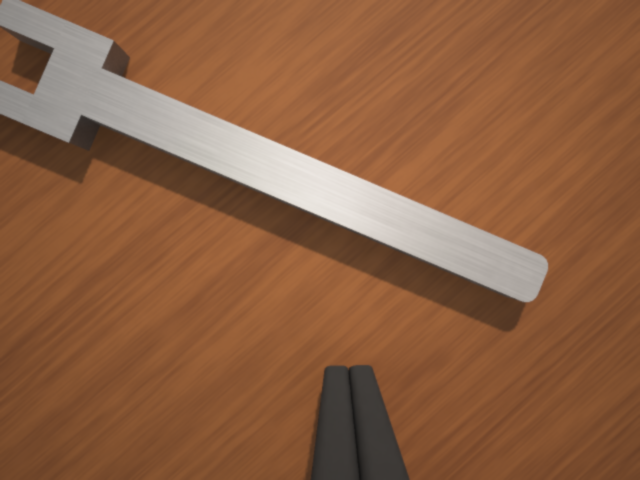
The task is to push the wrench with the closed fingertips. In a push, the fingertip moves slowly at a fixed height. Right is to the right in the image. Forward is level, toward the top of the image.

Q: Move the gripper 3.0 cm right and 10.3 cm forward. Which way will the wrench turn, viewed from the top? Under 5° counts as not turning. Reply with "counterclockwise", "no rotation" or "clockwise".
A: counterclockwise
